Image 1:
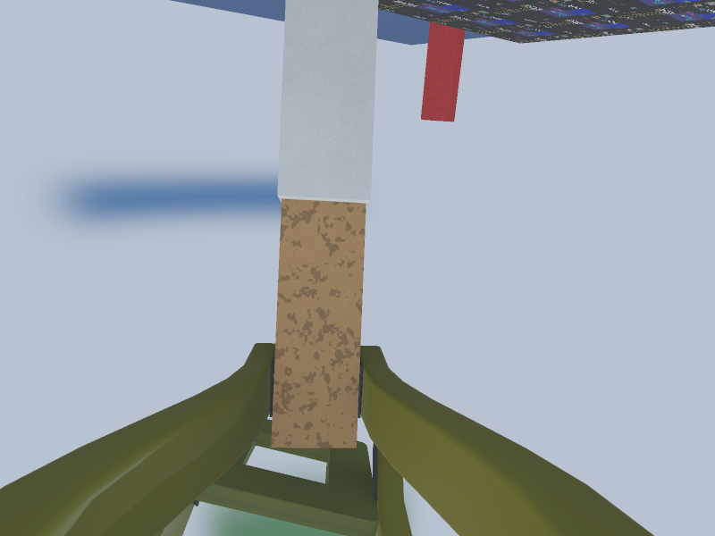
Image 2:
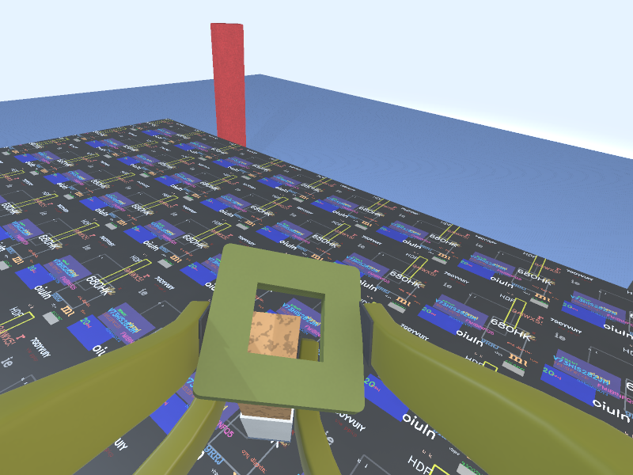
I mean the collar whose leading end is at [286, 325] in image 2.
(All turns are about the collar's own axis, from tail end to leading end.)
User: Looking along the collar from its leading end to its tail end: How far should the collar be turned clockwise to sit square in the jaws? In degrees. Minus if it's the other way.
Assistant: 3.4
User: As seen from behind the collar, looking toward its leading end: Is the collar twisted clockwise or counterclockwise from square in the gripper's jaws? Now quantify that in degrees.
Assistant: Clockwise, 3.4°
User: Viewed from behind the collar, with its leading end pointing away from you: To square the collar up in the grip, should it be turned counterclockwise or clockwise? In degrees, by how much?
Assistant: Counterclockwise, 3.4°
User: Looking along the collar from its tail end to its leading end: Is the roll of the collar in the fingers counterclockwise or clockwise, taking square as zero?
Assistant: Clockwise
